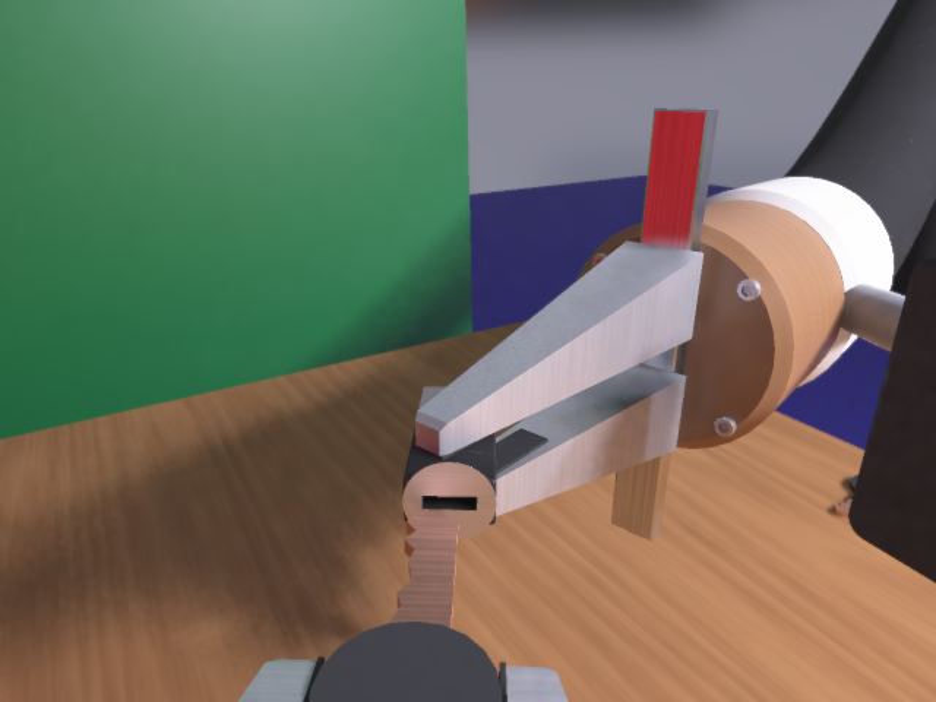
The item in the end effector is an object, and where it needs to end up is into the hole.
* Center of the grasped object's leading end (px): [432, 515]
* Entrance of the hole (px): [449, 503]
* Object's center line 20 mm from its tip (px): [418, 615]
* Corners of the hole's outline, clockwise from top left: [421, 495], [477, 496], [477, 510], [422, 509]
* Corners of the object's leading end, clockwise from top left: [423, 509], [440, 509], [440, 521], [424, 521]
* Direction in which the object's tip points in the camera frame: [0.01, -0.37, 0.93]
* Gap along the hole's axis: 1.5 mm
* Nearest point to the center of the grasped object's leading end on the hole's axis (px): [449, 508]
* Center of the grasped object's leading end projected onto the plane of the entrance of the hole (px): [432, 509]
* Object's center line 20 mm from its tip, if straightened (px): [418, 615]
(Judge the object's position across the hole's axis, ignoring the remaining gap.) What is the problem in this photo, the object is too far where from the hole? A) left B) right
A
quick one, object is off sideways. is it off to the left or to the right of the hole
to the left
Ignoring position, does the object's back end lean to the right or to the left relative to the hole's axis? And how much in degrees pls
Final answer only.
0.0°
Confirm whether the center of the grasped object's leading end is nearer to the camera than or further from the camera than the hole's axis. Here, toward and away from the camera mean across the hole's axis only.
Further
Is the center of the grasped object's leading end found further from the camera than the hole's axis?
Yes
